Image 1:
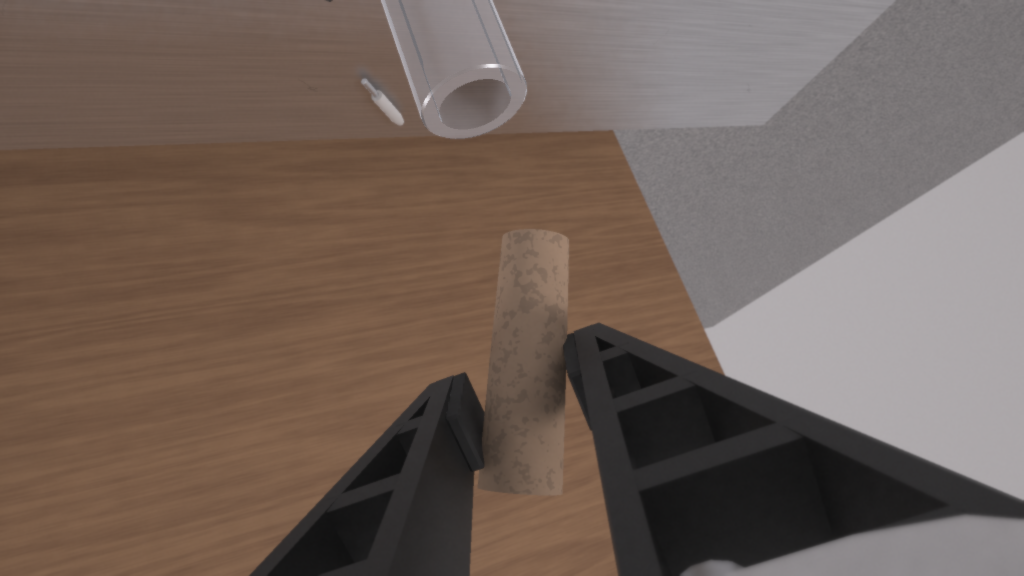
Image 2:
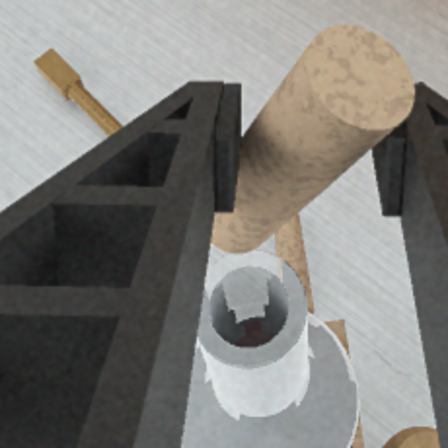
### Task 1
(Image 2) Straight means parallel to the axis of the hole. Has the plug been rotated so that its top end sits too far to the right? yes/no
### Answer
yes

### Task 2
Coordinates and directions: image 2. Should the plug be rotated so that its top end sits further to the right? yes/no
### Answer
no

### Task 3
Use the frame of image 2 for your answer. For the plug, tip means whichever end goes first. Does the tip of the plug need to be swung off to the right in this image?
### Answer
Yes.

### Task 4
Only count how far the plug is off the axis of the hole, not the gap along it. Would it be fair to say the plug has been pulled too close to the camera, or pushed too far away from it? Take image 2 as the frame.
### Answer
pushed
